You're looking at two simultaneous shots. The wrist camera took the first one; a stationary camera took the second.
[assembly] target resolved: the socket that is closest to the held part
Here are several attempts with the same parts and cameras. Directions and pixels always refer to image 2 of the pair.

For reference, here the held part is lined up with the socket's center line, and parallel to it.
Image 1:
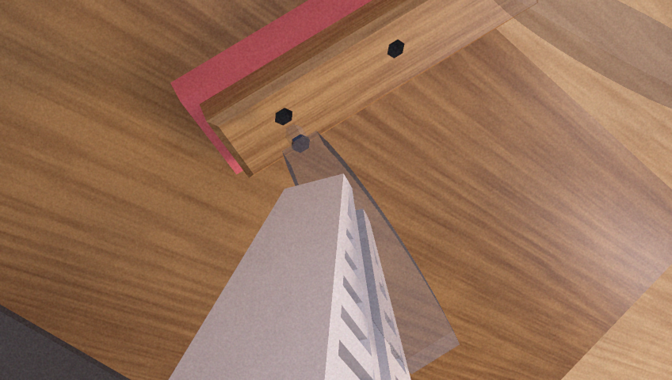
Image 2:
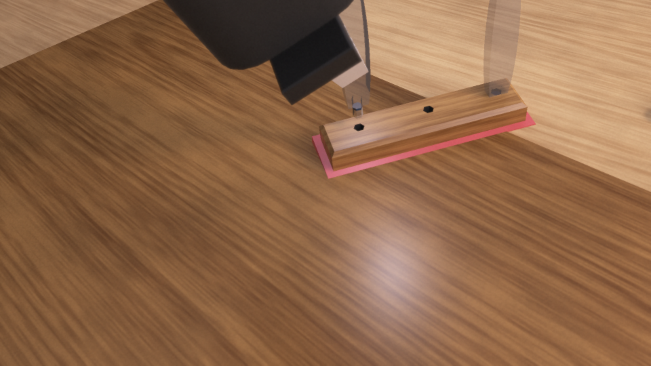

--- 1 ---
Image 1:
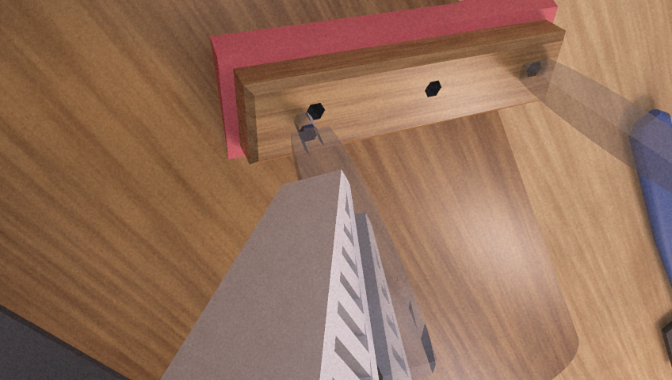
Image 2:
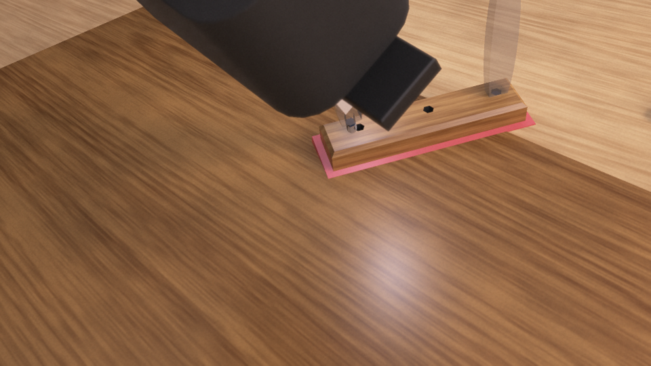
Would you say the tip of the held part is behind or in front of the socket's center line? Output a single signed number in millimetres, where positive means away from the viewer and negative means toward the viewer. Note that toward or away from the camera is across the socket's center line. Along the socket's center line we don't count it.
-1

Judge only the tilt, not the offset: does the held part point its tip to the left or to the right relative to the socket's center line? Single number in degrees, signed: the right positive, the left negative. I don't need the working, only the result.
+4

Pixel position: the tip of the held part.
[352, 129]

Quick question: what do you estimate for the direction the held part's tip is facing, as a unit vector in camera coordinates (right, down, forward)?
[0.16, 0.55, 0.82]

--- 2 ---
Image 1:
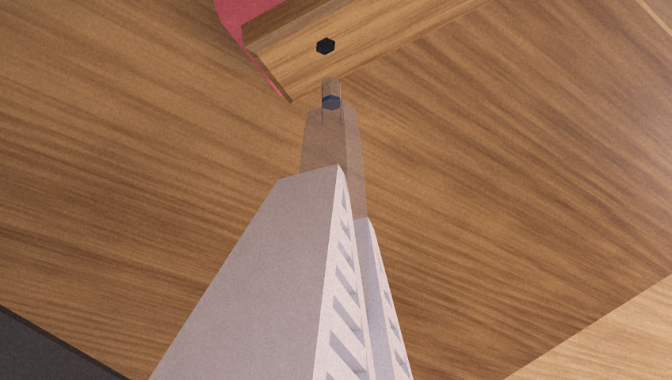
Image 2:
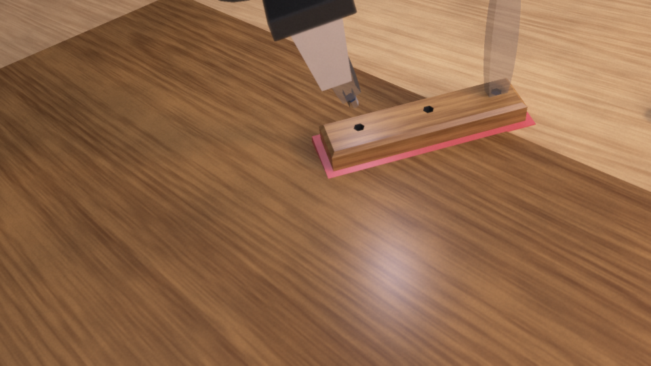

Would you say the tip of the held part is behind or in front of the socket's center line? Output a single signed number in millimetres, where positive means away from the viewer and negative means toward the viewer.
+1

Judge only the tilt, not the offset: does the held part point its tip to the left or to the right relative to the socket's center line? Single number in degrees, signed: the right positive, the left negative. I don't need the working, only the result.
+14

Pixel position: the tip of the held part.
[354, 104]

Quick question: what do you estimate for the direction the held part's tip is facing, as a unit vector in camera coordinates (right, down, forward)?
[0.32, 0.50, 0.81]

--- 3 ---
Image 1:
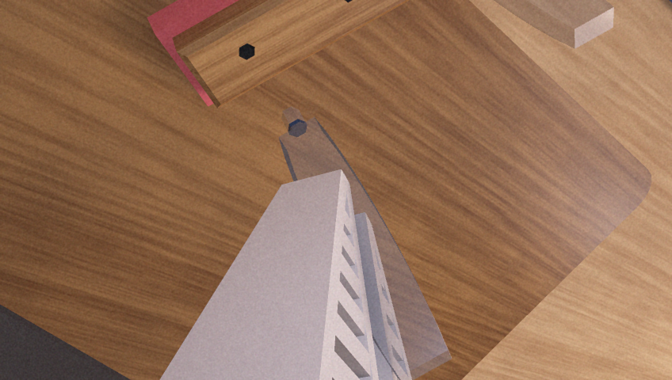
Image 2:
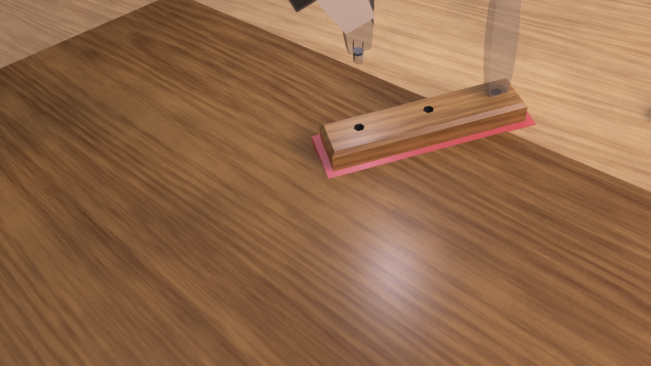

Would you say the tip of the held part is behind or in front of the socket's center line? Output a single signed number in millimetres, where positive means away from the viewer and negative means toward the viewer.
+2

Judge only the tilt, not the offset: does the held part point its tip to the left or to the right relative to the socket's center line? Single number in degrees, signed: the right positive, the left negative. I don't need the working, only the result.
-1

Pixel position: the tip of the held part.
[358, 60]

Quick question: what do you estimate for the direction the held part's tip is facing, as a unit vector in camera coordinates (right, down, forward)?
[0.06, 0.59, 0.80]

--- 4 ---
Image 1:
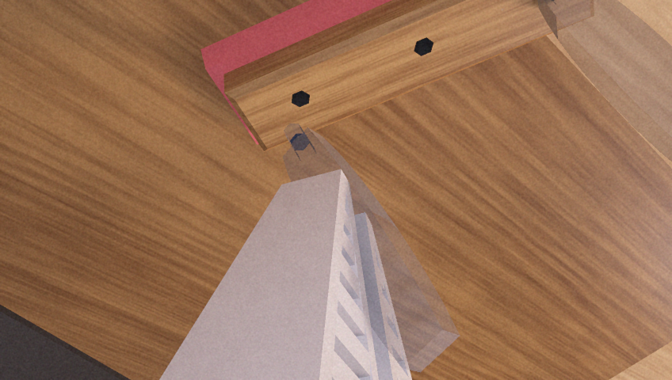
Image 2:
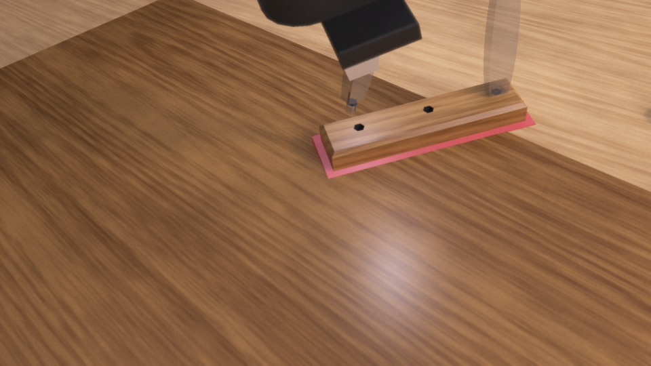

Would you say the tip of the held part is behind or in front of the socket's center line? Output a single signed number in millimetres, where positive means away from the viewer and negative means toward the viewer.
-1

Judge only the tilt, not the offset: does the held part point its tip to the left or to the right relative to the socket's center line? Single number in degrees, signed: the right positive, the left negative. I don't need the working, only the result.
-14

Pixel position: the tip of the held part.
[350, 111]

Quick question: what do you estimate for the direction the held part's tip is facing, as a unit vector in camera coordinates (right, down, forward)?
[-0.15, 0.71, 0.69]
